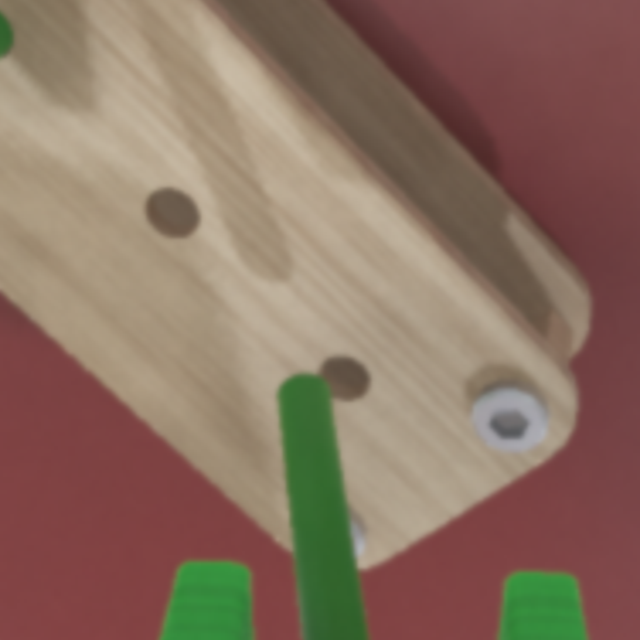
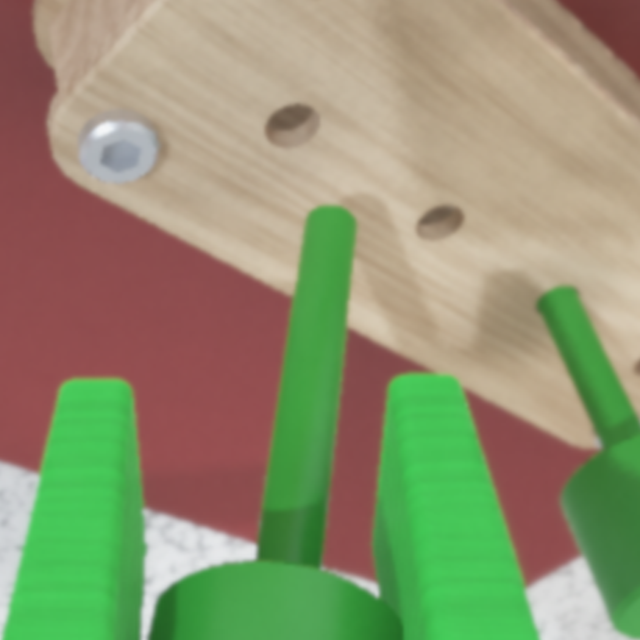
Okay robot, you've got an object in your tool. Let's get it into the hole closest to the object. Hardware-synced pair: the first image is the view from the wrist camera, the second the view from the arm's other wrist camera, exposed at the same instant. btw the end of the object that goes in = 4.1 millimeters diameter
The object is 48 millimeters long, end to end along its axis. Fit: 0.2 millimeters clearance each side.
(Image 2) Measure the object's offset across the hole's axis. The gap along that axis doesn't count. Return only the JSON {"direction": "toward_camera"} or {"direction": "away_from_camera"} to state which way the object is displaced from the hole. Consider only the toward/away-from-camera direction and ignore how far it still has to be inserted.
{"direction": "away_from_camera"}

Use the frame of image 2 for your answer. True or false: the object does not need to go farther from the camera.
True

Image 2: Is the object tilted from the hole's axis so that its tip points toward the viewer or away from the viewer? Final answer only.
away

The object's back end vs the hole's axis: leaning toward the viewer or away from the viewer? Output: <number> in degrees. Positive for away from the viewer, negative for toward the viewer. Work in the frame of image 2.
-9
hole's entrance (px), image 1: (343, 378)
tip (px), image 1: (303, 394)
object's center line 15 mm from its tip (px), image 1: (321, 533)
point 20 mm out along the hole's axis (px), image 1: (281, 538)
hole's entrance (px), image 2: (292, 126)
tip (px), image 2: (331, 224)
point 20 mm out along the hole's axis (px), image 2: (355, 314)
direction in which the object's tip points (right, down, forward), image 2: [0.13, -0.73, 0.66]
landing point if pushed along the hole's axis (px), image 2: (308, 158)
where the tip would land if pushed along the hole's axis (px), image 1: (326, 339)
